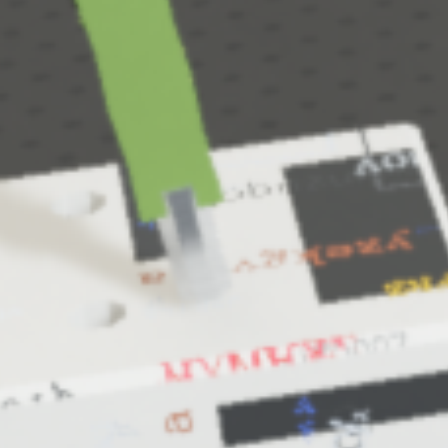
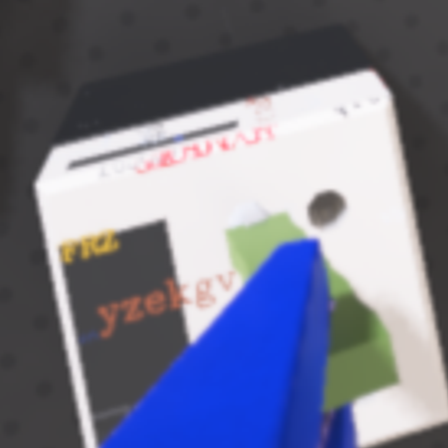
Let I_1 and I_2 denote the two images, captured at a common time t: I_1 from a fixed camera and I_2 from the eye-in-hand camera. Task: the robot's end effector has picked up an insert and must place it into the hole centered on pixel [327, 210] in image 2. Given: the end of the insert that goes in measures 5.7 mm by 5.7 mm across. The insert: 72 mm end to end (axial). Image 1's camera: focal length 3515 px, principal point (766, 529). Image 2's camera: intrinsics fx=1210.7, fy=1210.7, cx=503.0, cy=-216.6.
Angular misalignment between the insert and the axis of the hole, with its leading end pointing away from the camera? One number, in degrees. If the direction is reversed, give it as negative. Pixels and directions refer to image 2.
4
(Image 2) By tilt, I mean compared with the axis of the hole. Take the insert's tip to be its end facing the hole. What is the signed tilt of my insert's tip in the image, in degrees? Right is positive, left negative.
-7°
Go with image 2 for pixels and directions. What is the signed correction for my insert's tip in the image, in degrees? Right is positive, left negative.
7°
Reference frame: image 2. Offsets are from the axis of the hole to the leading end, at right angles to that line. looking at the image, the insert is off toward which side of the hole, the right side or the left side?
the left side
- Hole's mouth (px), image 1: (97, 314)
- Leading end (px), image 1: (205, 287)
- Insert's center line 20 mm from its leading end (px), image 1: (160, 129)
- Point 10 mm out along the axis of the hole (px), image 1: (83, 231)
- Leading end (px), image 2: (248, 222)
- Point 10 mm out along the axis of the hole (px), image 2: (334, 231)
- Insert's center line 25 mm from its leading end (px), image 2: (274, 259)
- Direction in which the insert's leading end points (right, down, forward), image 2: [-0.33, 0.15, 0.93]
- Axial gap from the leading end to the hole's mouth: 3 mm
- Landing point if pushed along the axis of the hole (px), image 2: (248, 217)
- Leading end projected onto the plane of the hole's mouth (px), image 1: (208, 308)
